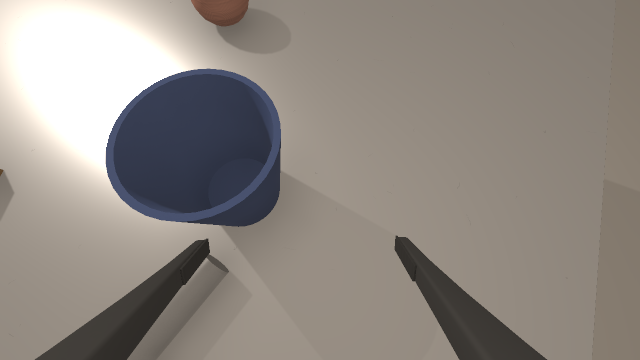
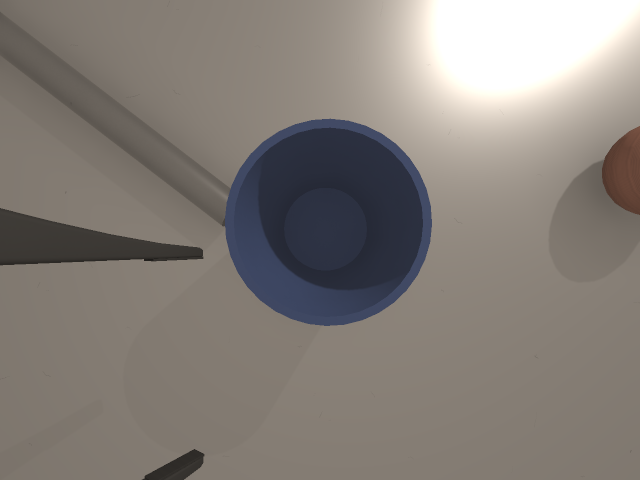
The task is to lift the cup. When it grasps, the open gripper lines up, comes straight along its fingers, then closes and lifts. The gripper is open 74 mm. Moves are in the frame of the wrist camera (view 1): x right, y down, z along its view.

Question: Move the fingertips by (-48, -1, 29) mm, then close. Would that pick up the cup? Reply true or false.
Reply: false

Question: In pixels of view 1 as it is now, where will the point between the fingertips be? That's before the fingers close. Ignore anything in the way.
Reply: (212, 227)

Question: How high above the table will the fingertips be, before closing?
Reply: 55 mm
